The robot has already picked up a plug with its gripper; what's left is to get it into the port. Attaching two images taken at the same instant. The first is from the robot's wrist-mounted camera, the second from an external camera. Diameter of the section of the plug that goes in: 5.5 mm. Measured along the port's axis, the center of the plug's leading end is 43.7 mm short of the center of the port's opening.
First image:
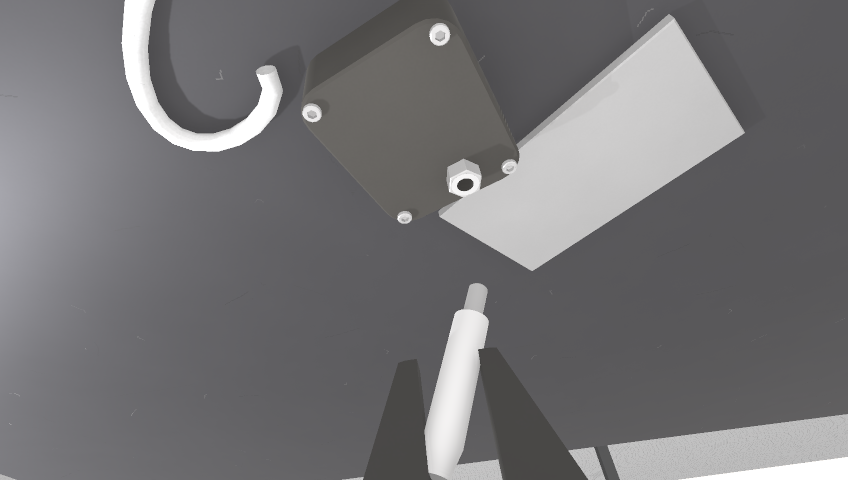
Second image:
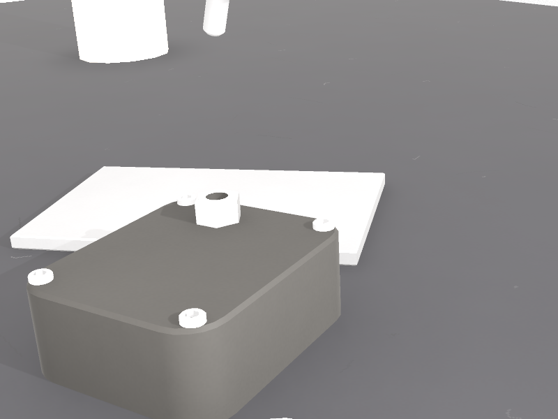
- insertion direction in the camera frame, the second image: [0.05, 0.93, 0.36]
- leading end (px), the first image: (478, 286)
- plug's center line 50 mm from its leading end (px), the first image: (436, 470)
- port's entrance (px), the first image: (465, 184)
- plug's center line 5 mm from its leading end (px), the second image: (216, 13)
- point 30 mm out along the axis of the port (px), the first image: (481, 247)
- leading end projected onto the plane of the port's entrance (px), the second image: (227, 198)
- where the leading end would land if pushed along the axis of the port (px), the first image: (455, 188)
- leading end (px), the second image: (213, 32)
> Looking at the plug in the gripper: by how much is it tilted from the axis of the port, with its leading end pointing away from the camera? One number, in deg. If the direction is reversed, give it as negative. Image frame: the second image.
19
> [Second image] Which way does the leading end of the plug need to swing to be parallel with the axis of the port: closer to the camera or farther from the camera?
closer
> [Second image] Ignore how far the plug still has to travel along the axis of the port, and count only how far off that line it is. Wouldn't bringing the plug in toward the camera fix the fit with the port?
No
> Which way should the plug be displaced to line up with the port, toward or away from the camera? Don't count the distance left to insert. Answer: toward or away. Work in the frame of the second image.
away
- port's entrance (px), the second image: (216, 196)
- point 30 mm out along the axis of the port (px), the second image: (207, 85)
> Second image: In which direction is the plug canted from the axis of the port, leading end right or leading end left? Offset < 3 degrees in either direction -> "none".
left
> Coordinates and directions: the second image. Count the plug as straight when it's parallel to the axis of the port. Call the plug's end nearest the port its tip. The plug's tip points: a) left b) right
a
